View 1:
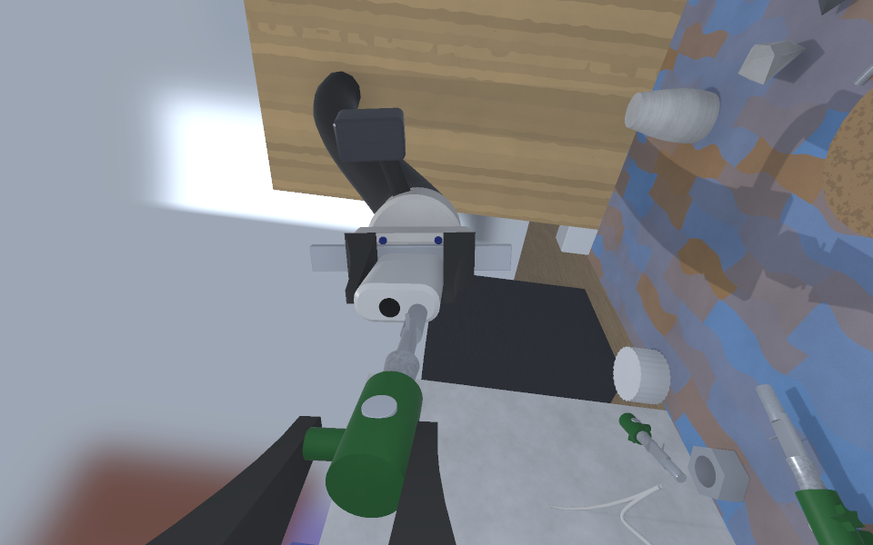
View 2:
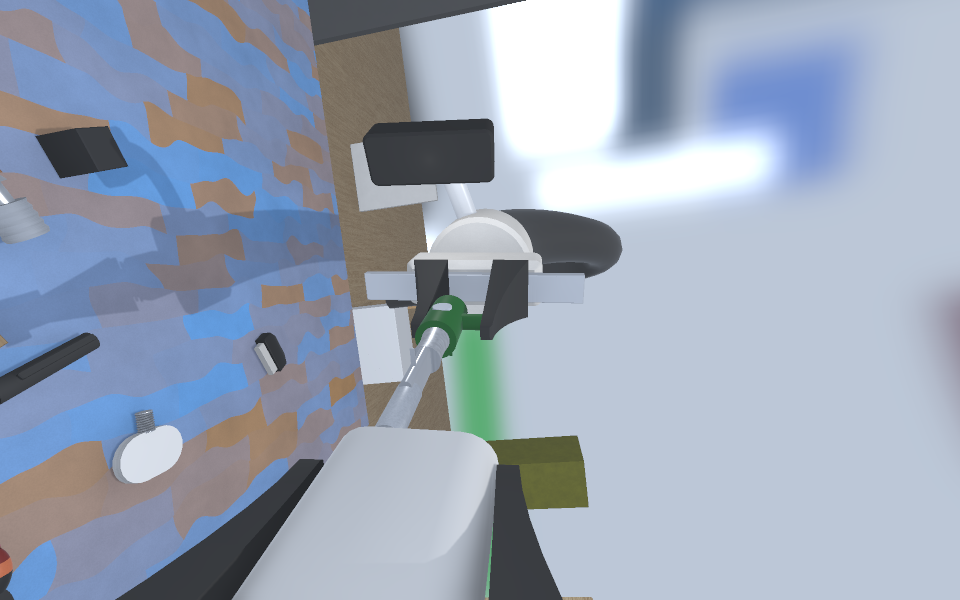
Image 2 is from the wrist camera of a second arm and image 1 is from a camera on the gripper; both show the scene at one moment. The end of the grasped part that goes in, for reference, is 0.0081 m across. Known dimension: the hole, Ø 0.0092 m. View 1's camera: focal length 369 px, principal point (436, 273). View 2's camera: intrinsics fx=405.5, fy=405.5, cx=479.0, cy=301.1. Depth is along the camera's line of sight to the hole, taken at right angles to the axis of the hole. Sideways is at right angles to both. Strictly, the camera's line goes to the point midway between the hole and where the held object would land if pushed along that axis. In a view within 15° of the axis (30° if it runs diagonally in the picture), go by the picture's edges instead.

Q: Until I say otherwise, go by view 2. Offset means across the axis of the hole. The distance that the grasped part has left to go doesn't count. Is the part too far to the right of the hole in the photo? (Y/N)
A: N
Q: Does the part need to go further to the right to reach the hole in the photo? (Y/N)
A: Y
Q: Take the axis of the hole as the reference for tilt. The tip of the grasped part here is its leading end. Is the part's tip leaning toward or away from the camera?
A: It's leaning away from the camera.
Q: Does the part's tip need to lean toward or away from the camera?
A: It needs to lean toward the camera.
